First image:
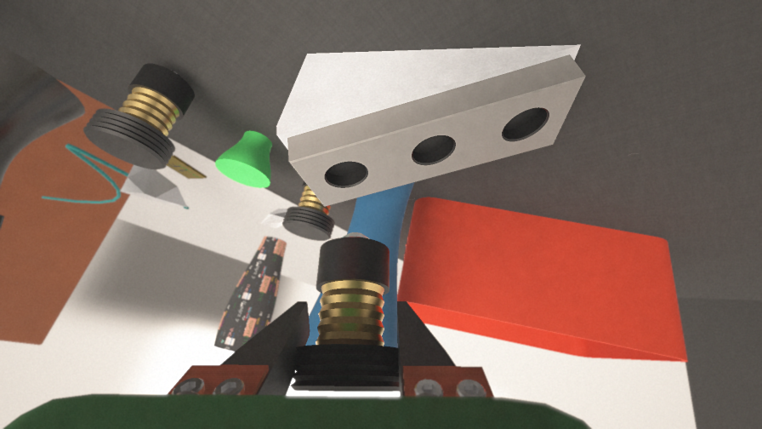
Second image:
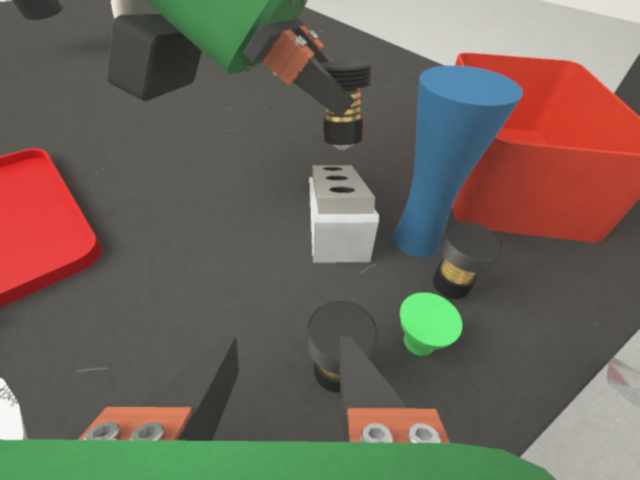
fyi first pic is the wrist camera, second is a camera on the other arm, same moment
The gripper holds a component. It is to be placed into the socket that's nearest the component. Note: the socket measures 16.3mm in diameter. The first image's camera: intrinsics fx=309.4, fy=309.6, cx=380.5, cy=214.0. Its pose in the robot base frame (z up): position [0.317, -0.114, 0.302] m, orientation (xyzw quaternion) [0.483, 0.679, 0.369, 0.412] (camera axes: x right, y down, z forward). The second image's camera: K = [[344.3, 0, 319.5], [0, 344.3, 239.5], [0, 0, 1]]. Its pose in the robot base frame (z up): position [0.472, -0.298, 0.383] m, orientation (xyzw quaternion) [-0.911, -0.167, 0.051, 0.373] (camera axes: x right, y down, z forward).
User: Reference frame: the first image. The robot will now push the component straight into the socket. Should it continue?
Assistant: No. Tilt the component's rear end 11° right, pivoting on its leading end. Then push it straight in.
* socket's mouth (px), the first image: (346, 175)
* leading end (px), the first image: (355, 236)
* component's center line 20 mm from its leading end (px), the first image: (352, 291)
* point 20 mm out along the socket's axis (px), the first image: (354, 219)
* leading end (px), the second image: (343, 148)
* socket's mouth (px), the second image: (342, 189)
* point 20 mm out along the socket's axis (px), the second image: (343, 159)
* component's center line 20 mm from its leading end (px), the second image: (343, 115)
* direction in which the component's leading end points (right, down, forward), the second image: [0.03, 0.83, 0.56]
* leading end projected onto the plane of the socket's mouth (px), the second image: (341, 189)
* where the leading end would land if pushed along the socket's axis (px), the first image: (345, 175)

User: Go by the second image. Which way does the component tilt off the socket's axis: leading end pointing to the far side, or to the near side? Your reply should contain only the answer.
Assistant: far side

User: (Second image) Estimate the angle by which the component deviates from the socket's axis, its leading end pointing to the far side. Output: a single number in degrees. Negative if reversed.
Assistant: +11

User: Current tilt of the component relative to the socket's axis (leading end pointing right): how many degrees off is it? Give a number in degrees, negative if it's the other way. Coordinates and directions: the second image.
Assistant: +2

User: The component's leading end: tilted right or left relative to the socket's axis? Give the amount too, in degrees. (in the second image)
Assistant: 2° right
